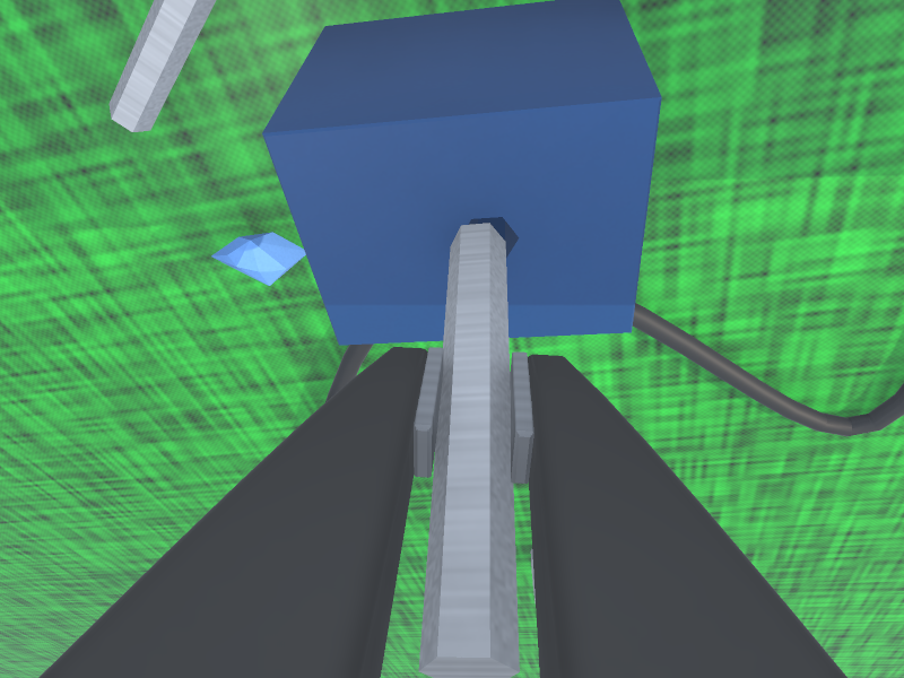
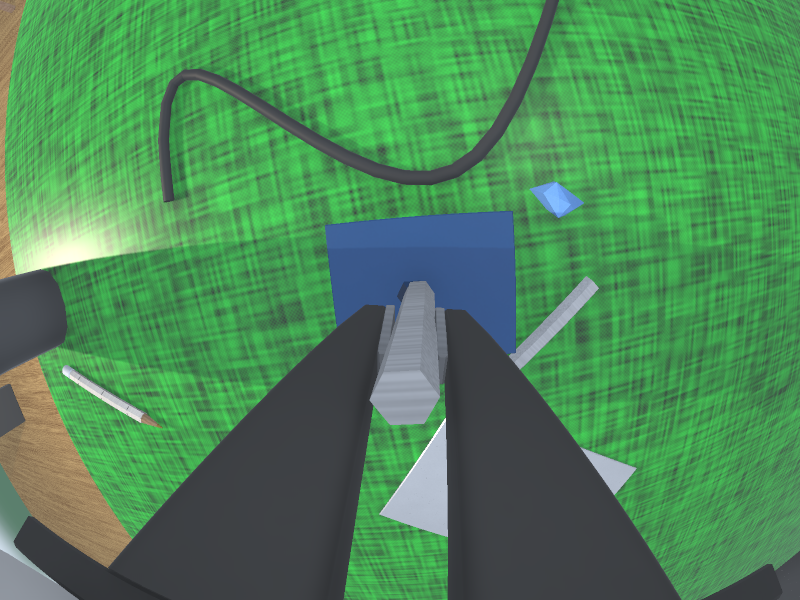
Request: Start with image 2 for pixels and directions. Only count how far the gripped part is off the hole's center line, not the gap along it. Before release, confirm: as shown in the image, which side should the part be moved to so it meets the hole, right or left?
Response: Left
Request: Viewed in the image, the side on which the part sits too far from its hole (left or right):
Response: Right
